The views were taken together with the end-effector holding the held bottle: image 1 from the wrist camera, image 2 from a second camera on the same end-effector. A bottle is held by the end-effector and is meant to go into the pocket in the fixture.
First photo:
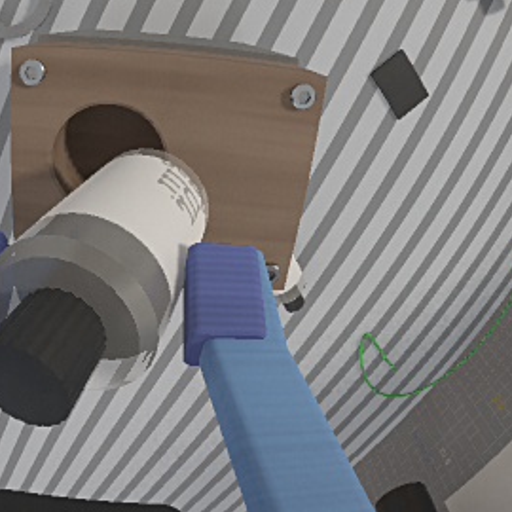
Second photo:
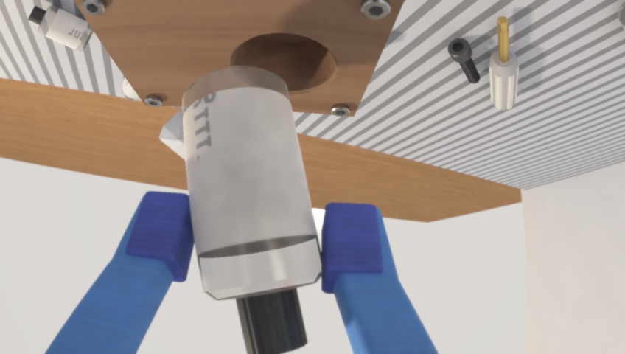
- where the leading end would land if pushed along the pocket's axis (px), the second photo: (240, 54)
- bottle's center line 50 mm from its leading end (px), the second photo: (269, 309)
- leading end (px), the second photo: (234, 91)
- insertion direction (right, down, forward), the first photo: [-0.02, -0.39, 0.92]
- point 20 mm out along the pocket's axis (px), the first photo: (96, 191)
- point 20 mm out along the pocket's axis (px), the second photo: (277, 136)
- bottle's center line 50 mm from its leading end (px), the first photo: (50, 345)

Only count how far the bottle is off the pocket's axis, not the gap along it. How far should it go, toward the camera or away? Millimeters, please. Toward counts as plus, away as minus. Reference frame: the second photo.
-3.7 mm
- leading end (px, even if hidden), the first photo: (152, 203)
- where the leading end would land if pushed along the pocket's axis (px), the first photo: (152, 185)
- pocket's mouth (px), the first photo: (107, 161)

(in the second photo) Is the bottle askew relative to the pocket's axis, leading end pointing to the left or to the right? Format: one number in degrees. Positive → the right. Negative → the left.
-13.7

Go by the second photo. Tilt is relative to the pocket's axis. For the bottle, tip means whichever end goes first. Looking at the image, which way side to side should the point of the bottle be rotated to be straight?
Right
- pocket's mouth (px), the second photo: (284, 67)

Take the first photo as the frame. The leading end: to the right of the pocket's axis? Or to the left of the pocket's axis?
right
